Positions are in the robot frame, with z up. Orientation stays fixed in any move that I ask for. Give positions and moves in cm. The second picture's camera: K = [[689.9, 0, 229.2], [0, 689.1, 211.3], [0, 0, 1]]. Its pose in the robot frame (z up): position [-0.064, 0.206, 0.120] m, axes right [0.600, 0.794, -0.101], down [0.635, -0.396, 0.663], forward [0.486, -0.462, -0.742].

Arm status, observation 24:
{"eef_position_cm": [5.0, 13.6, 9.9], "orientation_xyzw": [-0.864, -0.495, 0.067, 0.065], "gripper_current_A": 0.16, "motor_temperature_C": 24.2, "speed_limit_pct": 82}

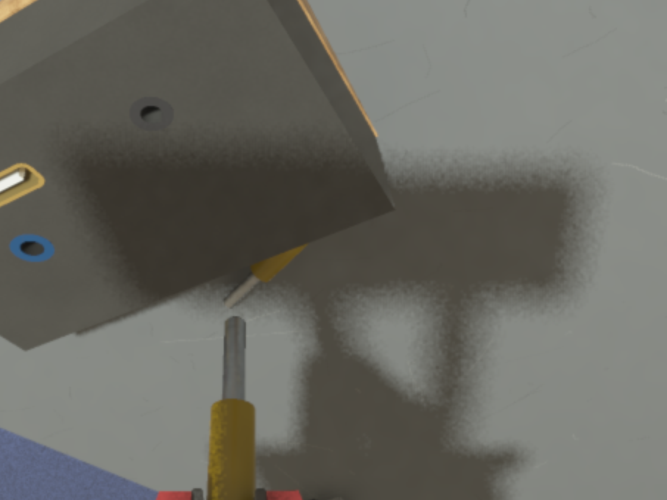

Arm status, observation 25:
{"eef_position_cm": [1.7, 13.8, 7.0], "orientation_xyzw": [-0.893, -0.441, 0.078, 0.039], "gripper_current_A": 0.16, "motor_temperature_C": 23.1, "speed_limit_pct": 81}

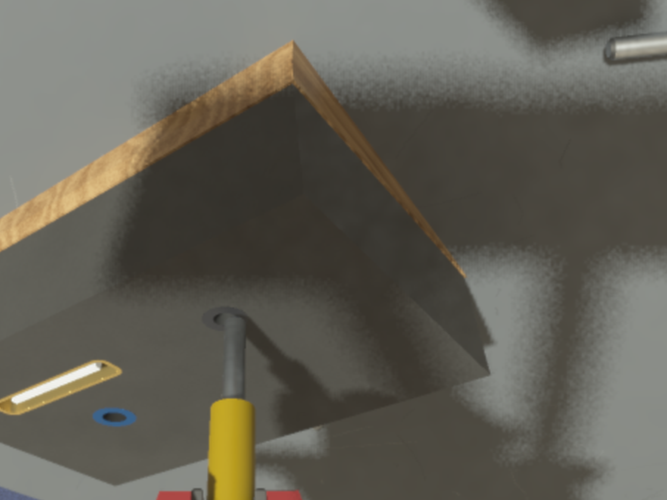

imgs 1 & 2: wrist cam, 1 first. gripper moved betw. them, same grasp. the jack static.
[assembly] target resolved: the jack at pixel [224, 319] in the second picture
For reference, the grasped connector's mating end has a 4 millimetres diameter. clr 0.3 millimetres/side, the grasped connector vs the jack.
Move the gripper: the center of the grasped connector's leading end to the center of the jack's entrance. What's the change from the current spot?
[0.0, -0.3, -0.1]

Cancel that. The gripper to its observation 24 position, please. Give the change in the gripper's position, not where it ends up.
[3.3, -0.2, 2.9]
